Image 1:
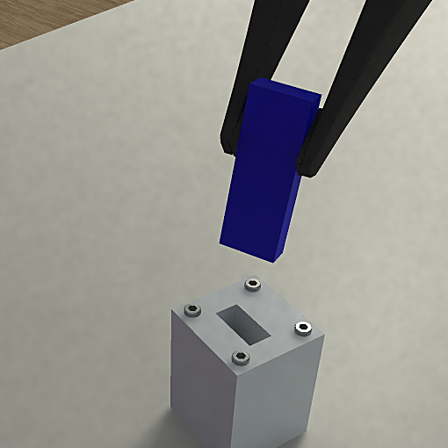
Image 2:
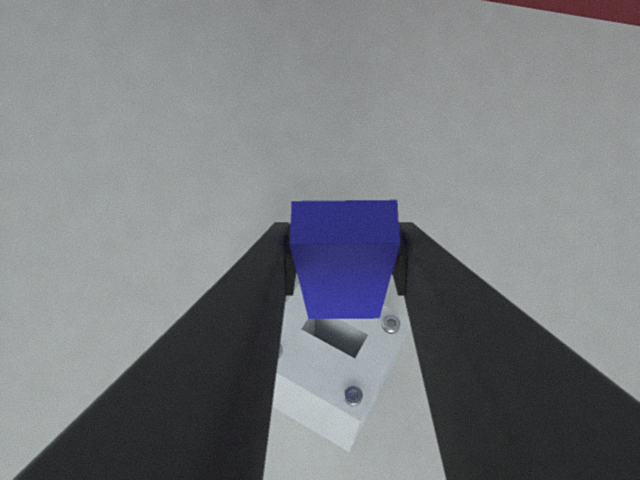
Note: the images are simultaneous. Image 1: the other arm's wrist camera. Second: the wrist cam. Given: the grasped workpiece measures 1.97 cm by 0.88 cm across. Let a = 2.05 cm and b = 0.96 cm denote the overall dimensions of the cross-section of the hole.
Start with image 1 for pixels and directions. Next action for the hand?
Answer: Tilt the grasped workpiece's top 6 degrees left and 7 degrees towards the camera, pivoting on its bottom. Roll it 29 degrees clockwise, as seen from its top. Move the grasped workpiece 4 mm towards the camera. Then guide it straight in.

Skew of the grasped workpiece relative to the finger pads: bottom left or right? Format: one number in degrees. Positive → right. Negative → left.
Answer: -1
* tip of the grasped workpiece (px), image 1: (250, 248)
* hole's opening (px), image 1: (243, 324)
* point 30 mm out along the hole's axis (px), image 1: (249, 256)
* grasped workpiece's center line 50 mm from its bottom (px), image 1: (282, 102)
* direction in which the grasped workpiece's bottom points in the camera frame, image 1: [-0.13, 0.81, 0.57]
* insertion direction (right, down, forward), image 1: [-0.01, 0.75, 0.66]
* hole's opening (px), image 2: (334, 332)
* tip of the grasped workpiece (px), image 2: (343, 303)
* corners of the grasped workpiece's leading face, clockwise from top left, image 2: (308, 288), (378, 288), (379, 318), (308, 319)
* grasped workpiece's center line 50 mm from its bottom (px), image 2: (344, 230)
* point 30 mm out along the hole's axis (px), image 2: (339, 291)
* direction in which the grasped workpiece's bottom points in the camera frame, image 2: [0.03, 0.38, 0.92]
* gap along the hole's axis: 31 mm
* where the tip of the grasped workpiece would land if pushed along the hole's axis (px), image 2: (338, 342)
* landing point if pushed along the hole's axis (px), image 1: (244, 317)
